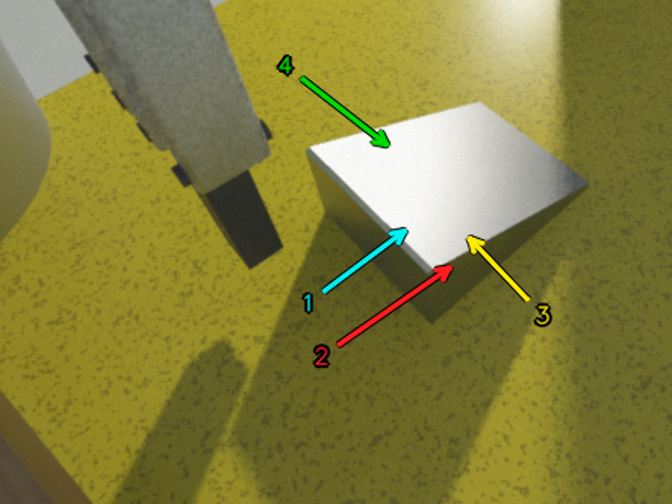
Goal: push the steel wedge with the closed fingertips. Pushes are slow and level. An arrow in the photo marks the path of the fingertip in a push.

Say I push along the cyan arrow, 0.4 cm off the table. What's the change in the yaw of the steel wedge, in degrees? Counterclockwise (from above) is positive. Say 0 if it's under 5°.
0
